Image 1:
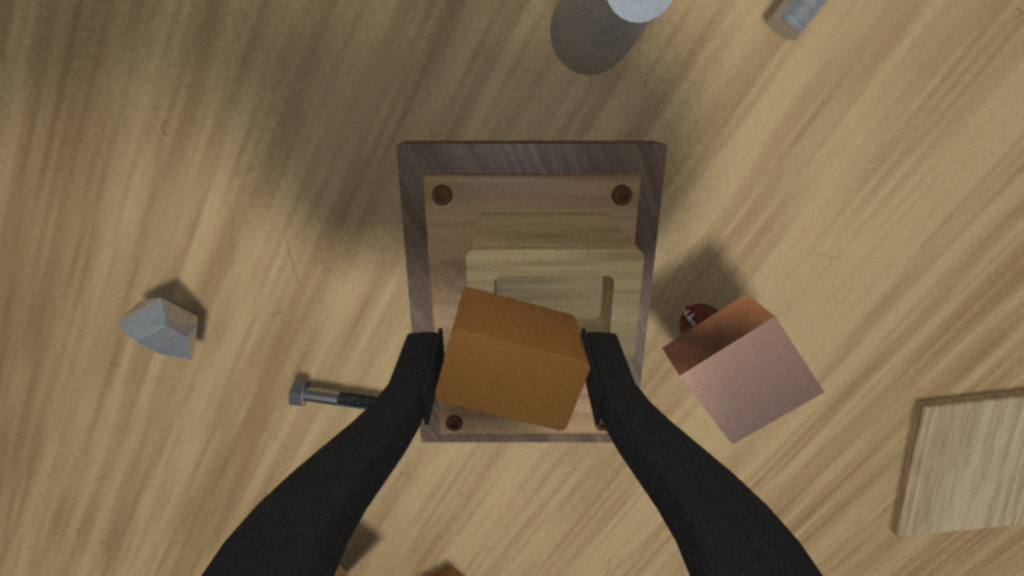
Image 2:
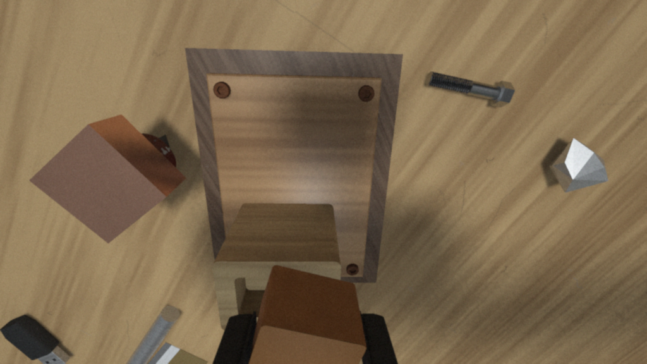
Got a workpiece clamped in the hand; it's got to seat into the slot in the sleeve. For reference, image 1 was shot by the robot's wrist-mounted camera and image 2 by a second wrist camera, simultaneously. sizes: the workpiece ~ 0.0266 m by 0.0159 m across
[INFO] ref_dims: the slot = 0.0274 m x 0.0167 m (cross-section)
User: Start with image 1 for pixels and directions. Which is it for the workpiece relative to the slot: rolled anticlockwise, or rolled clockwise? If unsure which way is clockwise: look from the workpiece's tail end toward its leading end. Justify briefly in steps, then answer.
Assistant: Across its leading end, its midline runs from (455, 316) to (566, 345)
Matched to the slot, that would run from (454, 331) to (569, 331)
So it's rolled about 16° clockwise
Answer: clockwise

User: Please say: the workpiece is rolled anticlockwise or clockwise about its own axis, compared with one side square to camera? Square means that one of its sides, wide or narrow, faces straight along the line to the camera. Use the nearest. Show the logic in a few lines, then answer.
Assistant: Across its leading end, its midline runs from (455, 316) to (566, 345)
Square to the camera, that would run from (454, 331) to (569, 331)
So it's rolled about 16° clockwise
Answer: clockwise

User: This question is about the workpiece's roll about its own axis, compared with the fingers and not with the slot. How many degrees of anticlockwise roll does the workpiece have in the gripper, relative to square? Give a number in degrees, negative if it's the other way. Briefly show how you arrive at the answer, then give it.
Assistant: Across its leading end, its midline runs from (455, 316) to (566, 345)
Square in the fingers, that would run from (454, 331) to (569, 331)
So it's rolled about 16° clockwise
Answer: -16

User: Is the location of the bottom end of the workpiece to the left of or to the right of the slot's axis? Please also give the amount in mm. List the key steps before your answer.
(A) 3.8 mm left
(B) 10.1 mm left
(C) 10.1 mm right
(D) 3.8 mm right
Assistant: Leading end at (511, 331), slot at (553, 309)
Gap along the axis ≈ 2.6 mm
Pushed straight in, it lands at (511, 326)
Its miss has a component of 43.2 px to the left
Scale that way ≈ 4.26 px/mm
Offset = 43.2 / 4.26 = 10.1 mm
Answer: B

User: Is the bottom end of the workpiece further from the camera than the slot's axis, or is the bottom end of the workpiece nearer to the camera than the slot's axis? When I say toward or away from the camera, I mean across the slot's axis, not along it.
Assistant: further

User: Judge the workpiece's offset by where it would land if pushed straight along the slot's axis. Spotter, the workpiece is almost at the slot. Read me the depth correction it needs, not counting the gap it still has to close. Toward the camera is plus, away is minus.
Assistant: +3.3 mm

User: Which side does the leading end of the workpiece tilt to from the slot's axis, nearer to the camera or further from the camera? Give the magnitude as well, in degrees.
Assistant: 0 degrees
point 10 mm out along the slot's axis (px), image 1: (557, 328)
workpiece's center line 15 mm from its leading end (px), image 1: (511, 364)
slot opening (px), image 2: (278, 298)
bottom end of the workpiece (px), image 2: (308, 293)
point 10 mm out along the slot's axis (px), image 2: (274, 323)
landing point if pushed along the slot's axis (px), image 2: (308, 287)

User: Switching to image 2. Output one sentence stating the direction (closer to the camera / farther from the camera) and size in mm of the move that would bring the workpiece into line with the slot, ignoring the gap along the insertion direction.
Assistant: Move it 5.1 mm farther from the camera.
